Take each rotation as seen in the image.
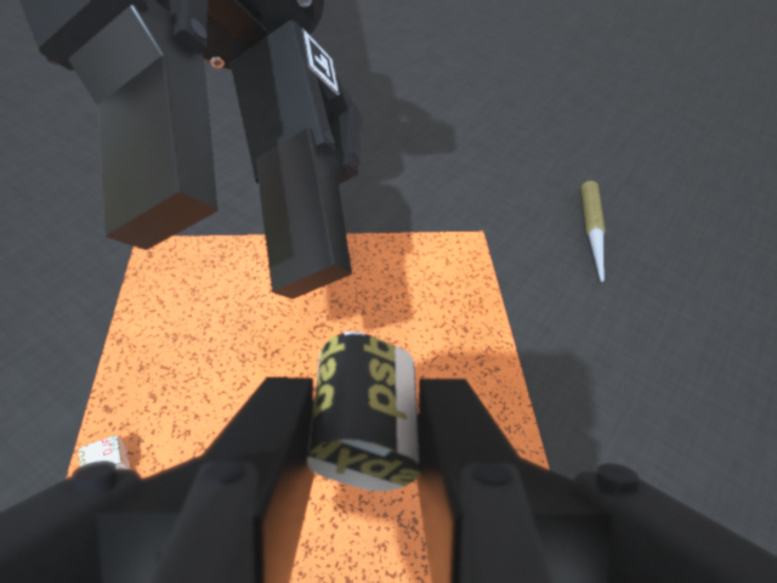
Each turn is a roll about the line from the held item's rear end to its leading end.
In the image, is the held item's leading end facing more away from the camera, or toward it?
away
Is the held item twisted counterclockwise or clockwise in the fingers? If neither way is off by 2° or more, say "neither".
clockwise
